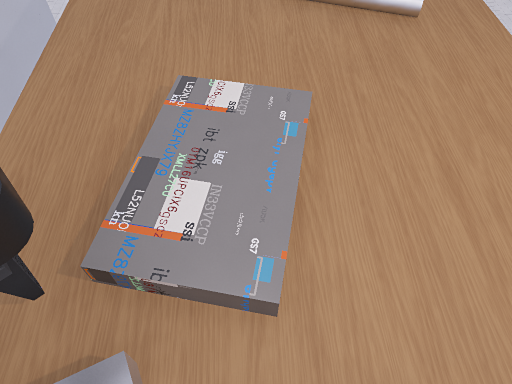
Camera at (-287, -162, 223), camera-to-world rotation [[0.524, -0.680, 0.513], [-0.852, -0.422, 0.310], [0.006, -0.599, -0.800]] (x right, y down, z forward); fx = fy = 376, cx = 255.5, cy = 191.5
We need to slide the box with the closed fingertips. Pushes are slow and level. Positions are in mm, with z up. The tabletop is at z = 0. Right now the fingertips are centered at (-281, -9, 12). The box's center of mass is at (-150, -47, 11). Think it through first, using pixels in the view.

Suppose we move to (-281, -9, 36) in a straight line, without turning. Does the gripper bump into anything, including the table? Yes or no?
Path of the gripper's tip: (36, 291) to (15, 273)
Height above the table: 12 mm to 36 mm
Nothing is in the way.
Answer: No
